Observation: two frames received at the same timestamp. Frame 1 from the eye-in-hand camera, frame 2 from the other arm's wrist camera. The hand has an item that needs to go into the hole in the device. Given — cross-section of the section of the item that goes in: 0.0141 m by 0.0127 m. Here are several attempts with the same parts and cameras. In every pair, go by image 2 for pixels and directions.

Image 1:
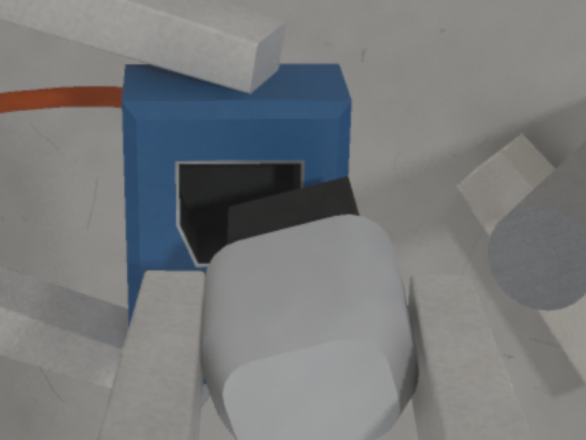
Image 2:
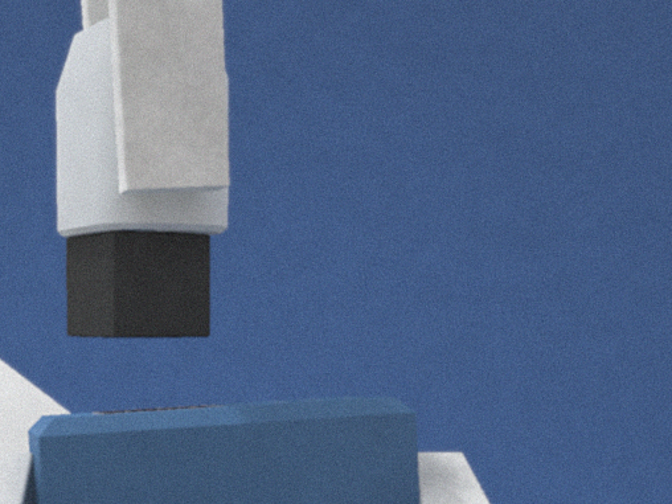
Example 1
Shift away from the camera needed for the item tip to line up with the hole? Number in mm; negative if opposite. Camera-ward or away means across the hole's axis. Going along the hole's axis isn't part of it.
-6.8
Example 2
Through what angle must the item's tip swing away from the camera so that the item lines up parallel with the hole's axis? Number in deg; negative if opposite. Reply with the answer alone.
-3
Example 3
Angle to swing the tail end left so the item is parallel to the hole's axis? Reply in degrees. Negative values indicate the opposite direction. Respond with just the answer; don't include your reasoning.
4
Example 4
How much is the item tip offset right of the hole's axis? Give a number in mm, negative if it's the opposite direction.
-1.4
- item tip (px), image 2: (141, 337)
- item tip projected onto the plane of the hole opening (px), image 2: (145, 409)

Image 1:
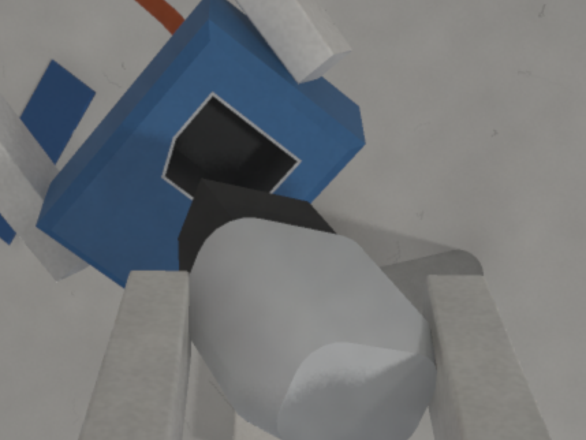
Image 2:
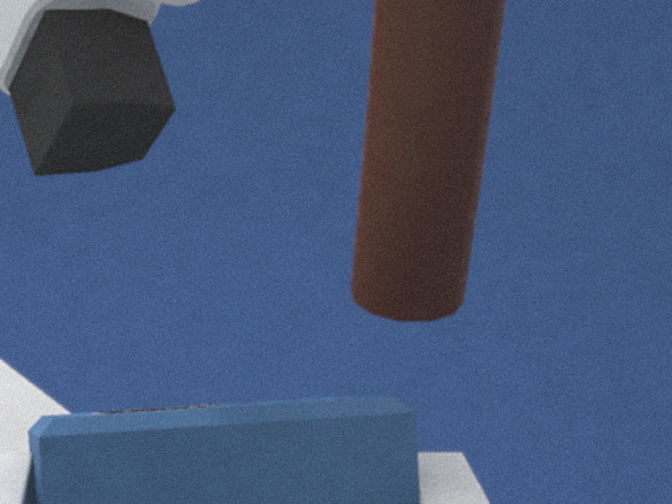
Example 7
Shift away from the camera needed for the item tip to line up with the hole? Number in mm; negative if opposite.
1.0
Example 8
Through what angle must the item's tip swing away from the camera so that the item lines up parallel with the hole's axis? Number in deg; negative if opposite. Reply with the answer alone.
18
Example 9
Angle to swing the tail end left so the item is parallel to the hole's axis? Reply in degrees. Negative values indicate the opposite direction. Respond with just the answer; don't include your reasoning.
-13
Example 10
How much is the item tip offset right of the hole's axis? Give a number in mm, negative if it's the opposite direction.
-3.6
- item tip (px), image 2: (107, 139)
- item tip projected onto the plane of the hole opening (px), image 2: (125, 411)

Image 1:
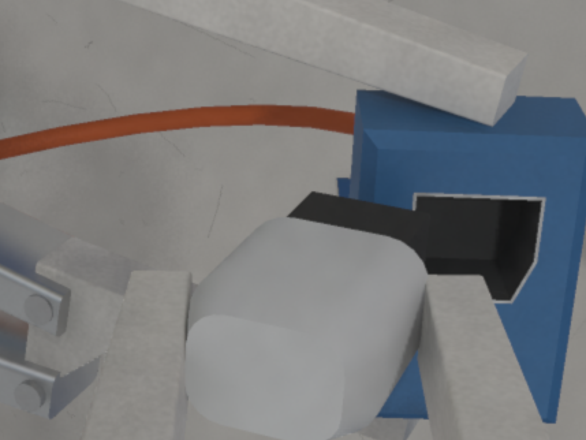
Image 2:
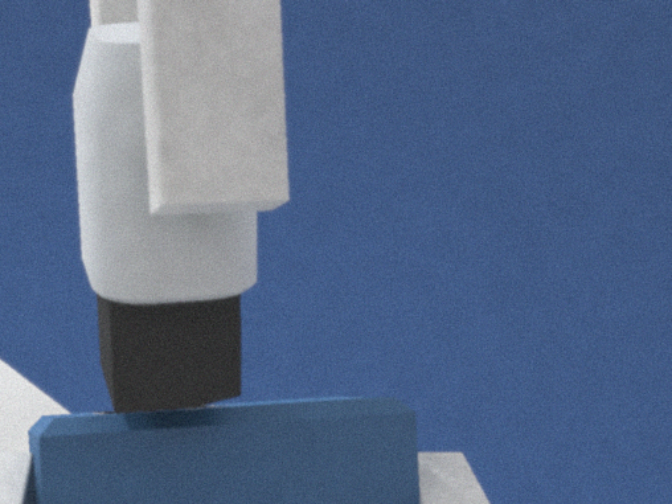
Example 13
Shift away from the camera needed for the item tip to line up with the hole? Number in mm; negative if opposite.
12.8
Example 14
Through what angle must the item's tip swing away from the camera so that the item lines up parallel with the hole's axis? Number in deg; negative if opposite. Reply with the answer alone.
-21
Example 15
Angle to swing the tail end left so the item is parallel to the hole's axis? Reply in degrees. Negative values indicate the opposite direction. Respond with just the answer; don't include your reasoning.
2
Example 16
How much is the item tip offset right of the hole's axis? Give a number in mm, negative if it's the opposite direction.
1.4
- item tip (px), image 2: (170, 384)
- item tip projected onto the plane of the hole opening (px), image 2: (171, 410)

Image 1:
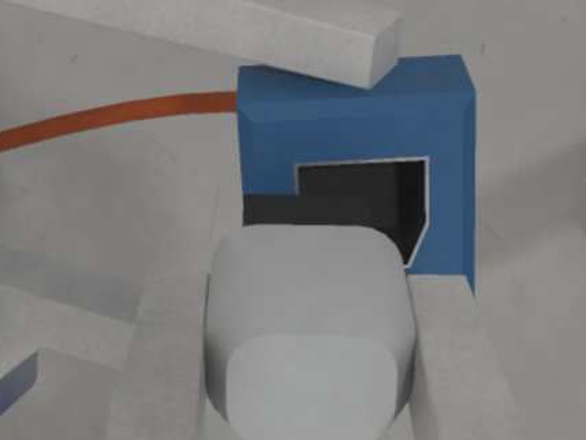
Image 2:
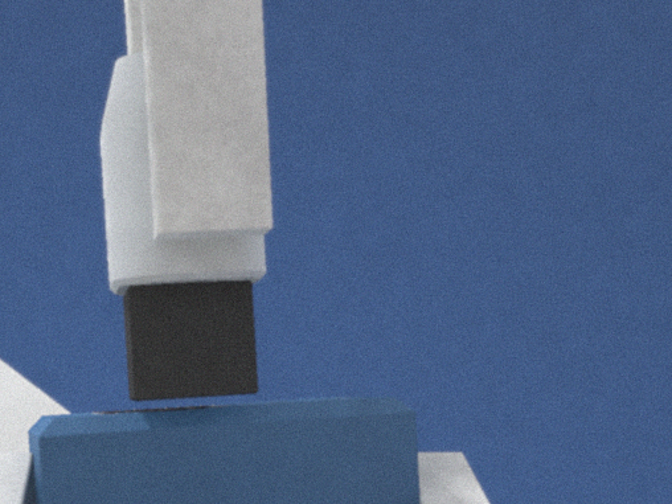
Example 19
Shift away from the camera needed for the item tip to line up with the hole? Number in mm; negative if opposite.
6.6
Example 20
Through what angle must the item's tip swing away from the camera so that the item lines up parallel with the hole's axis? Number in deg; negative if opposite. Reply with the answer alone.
0
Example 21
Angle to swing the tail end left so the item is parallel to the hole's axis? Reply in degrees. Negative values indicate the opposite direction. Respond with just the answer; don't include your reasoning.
0
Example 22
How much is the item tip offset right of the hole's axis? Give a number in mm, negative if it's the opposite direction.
3.7
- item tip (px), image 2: (192, 397)
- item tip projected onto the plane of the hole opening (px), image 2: (193, 408)

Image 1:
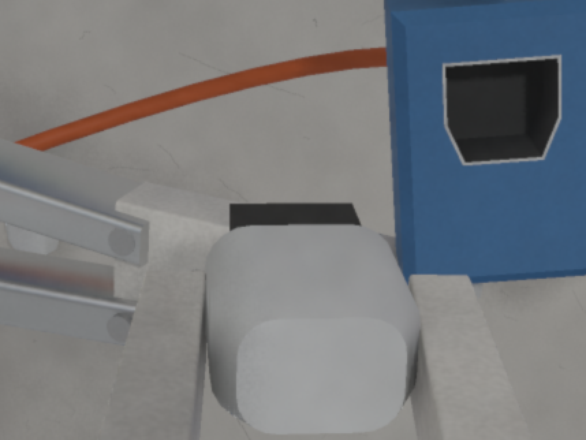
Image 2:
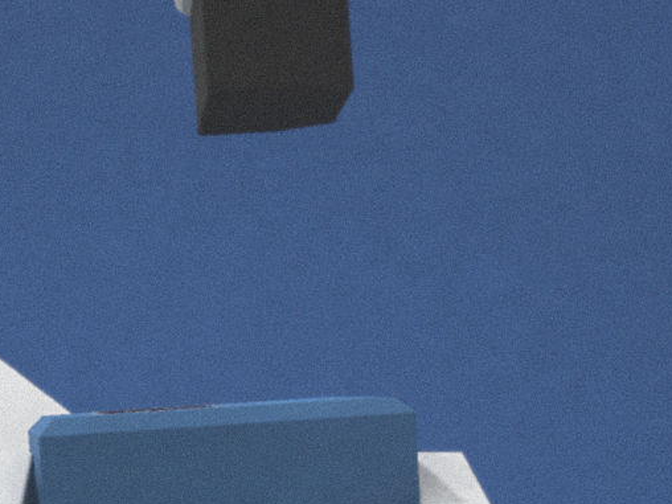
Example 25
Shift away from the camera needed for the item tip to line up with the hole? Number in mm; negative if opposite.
26.9
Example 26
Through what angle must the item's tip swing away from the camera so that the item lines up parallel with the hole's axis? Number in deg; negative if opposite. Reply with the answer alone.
5
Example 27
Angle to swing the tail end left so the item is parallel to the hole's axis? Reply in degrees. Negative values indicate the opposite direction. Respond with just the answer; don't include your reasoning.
-1
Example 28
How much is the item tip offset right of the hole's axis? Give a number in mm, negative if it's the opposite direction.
13.0
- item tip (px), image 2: (273, 111)
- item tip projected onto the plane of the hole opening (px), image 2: (290, 406)

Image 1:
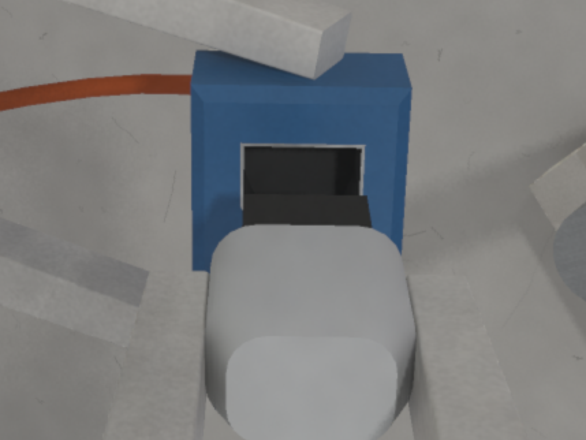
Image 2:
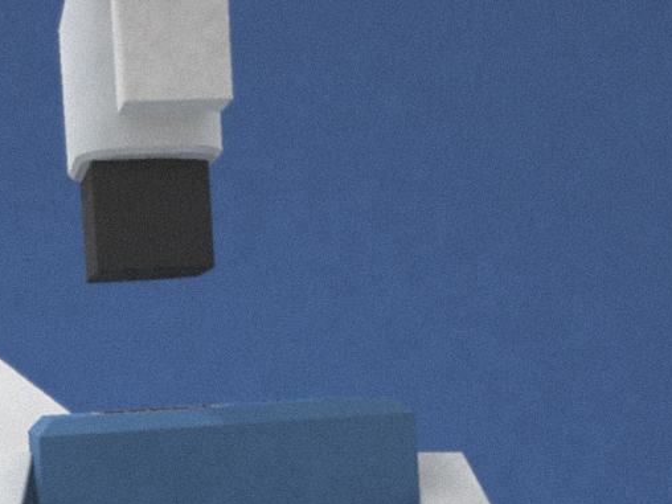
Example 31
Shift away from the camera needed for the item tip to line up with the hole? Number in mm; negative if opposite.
0.0
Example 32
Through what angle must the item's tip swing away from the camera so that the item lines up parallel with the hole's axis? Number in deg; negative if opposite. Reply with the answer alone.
0
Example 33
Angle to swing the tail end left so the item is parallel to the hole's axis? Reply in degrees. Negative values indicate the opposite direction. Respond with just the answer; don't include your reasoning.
0
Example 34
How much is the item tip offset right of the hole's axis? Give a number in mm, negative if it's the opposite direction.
0.0
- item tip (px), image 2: (149, 275)
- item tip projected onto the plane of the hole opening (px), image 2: (158, 409)
